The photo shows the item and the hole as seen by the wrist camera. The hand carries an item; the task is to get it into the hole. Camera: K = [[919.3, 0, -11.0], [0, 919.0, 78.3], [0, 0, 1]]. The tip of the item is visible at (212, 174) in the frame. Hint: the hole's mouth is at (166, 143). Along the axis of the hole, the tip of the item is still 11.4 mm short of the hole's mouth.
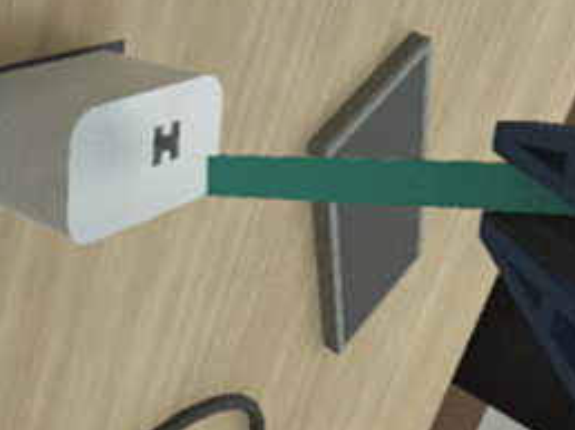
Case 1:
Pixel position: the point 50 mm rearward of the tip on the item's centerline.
(504, 185)

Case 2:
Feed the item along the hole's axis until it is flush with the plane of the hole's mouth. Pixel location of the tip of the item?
(165, 158)

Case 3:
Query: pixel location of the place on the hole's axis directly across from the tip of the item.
(212, 158)

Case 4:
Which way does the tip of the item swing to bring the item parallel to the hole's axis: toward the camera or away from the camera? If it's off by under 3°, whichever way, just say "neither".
Away

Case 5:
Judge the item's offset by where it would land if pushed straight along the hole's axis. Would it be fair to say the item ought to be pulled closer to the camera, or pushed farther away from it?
pulled

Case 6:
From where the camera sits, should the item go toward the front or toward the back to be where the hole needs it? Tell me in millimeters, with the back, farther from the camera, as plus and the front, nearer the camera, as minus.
-1.5 mm

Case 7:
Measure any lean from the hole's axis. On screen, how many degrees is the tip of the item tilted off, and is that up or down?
16°, down

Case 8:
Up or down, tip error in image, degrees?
Down 16°

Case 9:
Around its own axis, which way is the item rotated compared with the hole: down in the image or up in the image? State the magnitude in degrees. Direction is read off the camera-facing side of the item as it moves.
Up, 15°
